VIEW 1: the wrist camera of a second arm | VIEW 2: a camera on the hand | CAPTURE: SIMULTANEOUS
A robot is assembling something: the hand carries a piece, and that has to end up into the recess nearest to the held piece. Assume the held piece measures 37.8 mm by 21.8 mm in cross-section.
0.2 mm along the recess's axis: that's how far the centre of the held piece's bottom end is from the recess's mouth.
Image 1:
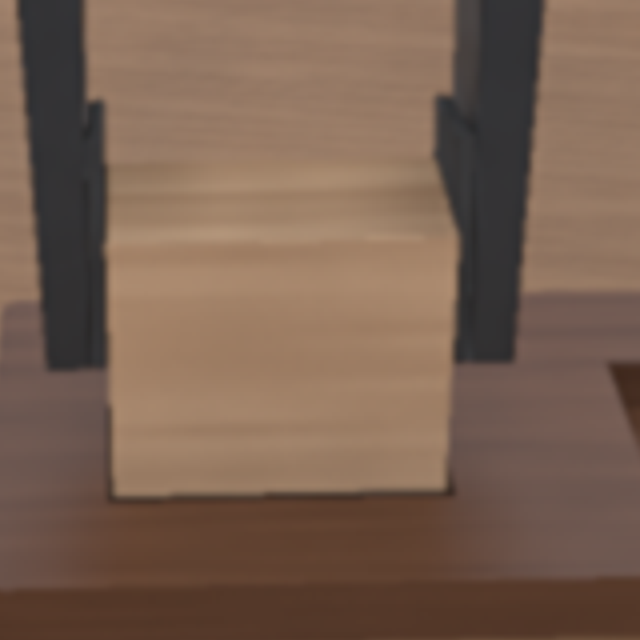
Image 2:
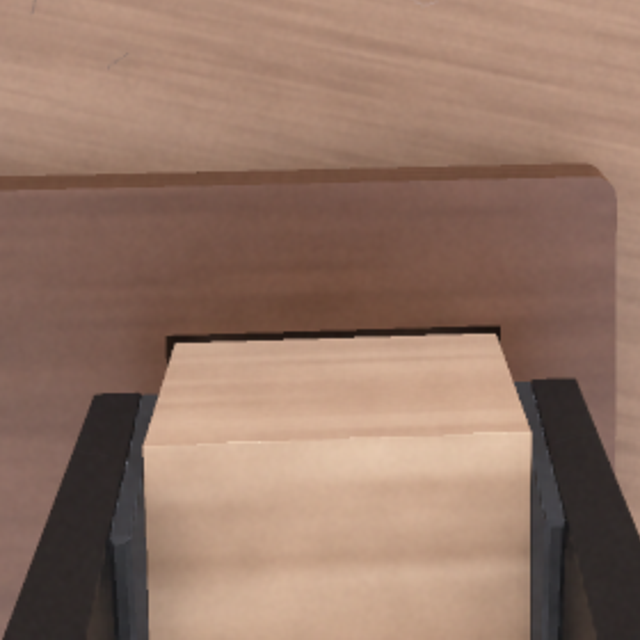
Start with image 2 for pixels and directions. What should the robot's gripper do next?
It's lined up and straight, so slide it straight in.

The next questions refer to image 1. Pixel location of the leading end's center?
(273, 445)

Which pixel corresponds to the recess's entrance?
(276, 447)

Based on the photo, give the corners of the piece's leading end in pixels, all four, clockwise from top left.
(113, 404), (424, 398), (445, 489), (113, 496)

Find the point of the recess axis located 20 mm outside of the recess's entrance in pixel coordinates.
(278, 294)

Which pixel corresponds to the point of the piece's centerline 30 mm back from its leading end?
(276, 212)

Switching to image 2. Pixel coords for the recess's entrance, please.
(335, 426)

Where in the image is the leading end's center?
(338, 427)

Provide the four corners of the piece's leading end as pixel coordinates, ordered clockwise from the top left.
(175, 343), (495, 332), (496, 508), (179, 521)

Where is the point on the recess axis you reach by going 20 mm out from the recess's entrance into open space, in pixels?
(336, 496)

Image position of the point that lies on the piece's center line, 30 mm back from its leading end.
(340, 538)

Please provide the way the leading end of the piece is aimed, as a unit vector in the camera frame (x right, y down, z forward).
[-0.08, -0.10, 0.99]

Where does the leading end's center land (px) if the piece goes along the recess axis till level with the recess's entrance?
(338, 426)

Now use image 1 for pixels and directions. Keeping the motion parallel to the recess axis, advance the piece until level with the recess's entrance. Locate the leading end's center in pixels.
(273, 447)
